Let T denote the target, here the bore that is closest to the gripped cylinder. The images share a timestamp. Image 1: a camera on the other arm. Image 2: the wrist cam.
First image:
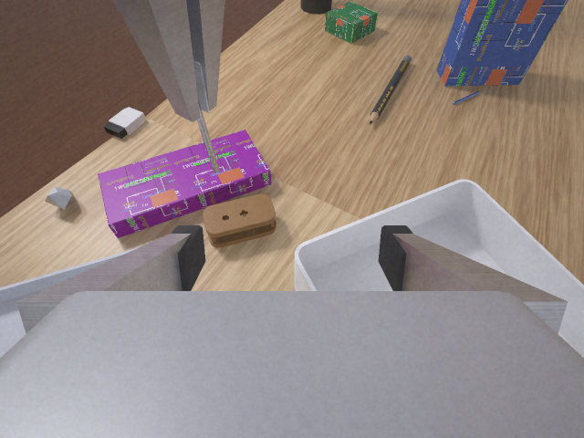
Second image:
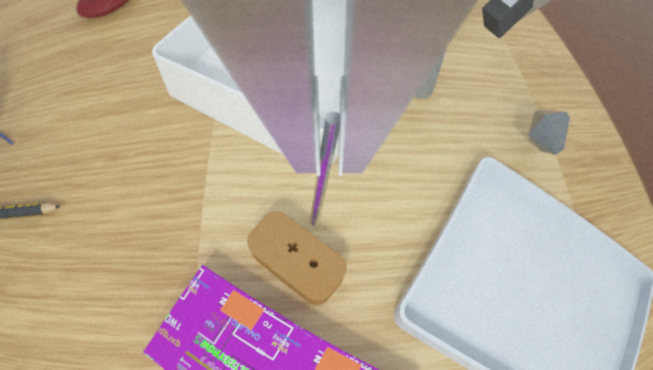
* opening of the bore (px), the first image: [225, 217]
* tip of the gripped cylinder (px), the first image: [216, 170]
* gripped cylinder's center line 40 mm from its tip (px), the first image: [201, 121]
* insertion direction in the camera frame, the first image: [0.00, 0.59, 0.81]
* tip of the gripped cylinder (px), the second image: [314, 221]
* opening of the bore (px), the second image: [313, 263]
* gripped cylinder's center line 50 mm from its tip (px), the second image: [327, 153]
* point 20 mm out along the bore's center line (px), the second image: [313, 252]
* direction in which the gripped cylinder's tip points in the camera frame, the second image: [-0.10, 0.47, 0.88]
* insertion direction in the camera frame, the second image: [-0.05, 0.47, 0.88]
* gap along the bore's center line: 53.4 mm
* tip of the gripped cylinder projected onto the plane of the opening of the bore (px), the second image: [313, 259]
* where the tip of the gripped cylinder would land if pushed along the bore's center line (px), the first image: [228, 219]
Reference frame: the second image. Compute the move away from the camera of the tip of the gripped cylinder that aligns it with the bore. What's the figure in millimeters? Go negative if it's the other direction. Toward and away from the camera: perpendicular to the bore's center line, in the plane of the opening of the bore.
-2.4
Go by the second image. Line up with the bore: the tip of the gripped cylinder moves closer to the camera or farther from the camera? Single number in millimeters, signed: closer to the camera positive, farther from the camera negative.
+2.4
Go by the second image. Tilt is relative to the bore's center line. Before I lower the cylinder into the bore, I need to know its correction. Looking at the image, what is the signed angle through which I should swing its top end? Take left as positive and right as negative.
3°
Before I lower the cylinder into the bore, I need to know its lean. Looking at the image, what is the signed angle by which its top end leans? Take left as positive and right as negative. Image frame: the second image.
-3°
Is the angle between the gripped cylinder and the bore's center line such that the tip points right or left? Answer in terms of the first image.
right
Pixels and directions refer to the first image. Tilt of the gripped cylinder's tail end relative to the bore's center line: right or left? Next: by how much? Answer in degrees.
left, 3°
